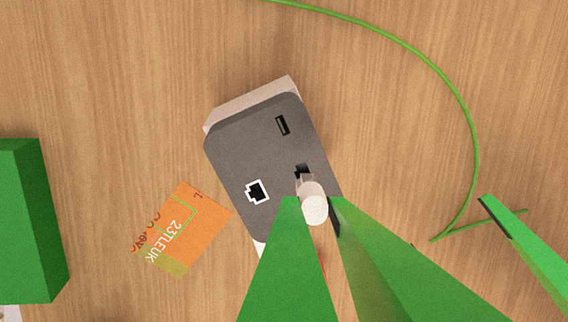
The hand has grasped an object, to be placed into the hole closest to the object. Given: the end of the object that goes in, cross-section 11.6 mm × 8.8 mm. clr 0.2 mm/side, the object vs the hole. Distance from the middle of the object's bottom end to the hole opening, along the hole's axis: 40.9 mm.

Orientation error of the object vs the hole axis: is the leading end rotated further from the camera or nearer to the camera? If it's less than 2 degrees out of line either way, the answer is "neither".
Further
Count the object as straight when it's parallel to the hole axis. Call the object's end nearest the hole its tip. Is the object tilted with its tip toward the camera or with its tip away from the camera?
It's tilted 4° with its tip away from the camera.
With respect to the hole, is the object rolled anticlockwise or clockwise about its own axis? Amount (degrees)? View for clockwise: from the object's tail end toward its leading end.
25 degrees clockwise
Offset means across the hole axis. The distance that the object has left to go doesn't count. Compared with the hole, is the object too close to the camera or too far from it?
Too close
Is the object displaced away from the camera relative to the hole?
No
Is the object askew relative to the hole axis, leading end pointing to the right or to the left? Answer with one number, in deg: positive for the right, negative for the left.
0
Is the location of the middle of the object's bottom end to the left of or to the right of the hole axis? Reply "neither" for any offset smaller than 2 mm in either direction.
neither
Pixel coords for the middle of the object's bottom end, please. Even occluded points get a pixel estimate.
[306, 184]
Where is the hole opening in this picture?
[303, 171]
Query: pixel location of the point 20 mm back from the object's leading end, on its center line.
[311, 199]
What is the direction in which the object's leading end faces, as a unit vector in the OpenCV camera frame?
[-0.04, -0.28, 0.96]
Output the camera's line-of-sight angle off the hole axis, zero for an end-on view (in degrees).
22
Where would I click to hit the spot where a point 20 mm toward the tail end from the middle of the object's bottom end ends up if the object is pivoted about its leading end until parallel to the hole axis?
[312, 202]
